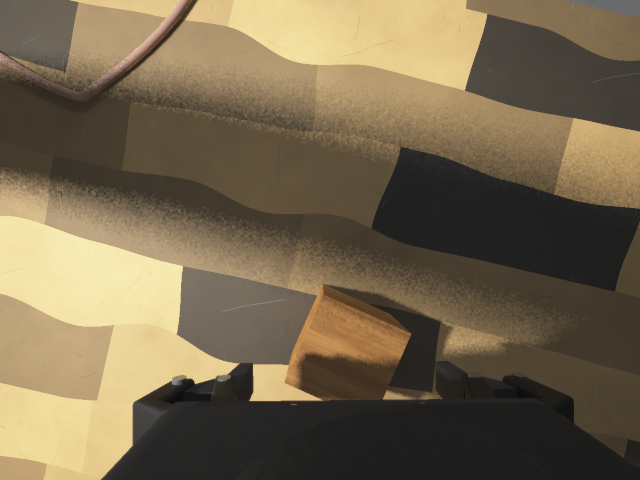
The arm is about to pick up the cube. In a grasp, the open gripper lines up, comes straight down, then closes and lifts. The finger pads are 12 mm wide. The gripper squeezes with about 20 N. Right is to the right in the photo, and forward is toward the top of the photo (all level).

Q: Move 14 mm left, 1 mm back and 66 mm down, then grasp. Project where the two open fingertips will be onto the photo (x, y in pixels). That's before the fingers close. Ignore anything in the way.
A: (251, 336) and (373, 335)

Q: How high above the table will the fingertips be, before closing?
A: 15 mm

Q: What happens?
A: A finger hits the cube on the way in.
